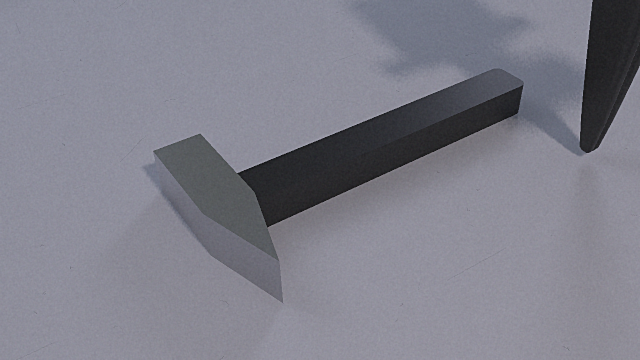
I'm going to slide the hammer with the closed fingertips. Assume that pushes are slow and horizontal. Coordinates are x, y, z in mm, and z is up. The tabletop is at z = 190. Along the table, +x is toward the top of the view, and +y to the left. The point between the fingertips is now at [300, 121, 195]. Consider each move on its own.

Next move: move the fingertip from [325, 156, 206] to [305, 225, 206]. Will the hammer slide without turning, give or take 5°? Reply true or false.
false

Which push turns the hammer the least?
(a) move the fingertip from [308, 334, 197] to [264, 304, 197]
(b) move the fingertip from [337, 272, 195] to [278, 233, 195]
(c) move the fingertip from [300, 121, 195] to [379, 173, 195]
(a)

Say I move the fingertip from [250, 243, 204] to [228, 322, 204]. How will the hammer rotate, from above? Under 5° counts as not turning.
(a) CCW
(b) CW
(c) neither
b

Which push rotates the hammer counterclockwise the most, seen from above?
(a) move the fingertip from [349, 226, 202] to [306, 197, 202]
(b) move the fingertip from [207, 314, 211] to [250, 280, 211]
(b)

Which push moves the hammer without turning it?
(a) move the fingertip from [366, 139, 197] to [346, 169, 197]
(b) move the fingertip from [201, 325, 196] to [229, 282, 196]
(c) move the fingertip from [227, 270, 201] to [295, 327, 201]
(a)

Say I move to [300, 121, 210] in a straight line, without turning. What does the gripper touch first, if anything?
Nothing
